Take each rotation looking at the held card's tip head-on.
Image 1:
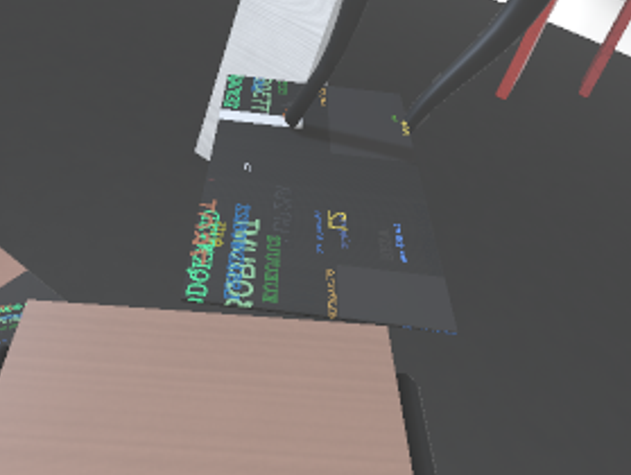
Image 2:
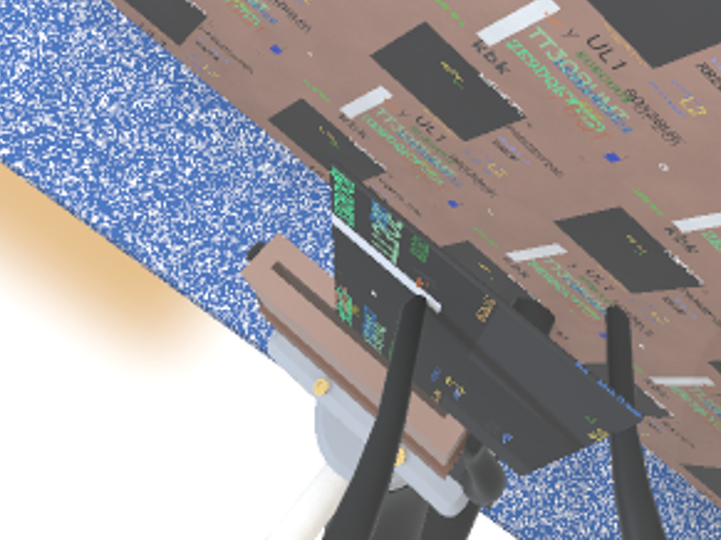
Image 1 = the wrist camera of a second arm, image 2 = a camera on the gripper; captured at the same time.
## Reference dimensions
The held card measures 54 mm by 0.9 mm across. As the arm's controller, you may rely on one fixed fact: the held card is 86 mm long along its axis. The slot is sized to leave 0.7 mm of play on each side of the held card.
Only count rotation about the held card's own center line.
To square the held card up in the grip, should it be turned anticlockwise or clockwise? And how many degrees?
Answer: Clockwise, 32°
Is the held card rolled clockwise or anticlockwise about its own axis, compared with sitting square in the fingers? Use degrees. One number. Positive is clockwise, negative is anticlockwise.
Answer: -32
